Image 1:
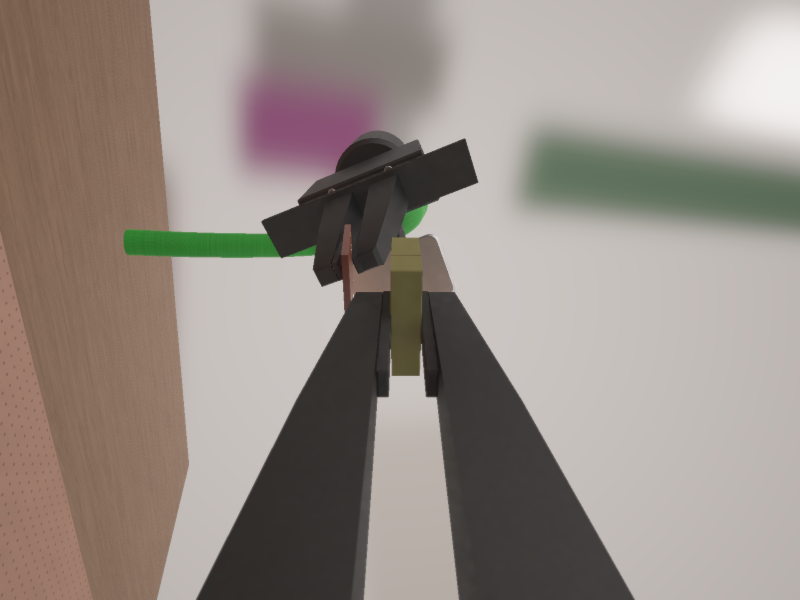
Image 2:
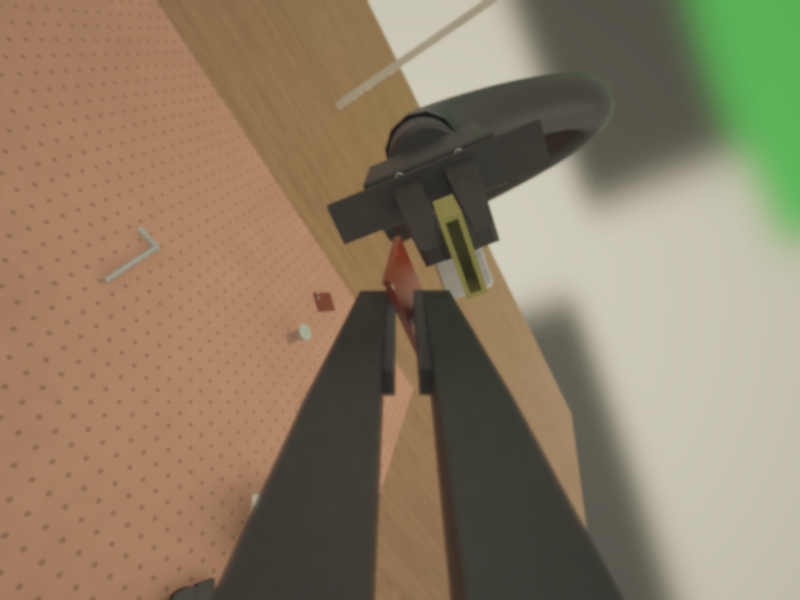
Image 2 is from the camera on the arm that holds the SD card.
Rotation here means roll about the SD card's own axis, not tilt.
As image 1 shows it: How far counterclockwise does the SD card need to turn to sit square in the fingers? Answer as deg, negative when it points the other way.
22
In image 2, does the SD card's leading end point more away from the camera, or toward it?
Away
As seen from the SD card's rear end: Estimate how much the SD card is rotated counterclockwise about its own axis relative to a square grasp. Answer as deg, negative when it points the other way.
22
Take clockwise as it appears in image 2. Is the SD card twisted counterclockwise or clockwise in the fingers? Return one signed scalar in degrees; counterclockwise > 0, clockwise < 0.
22
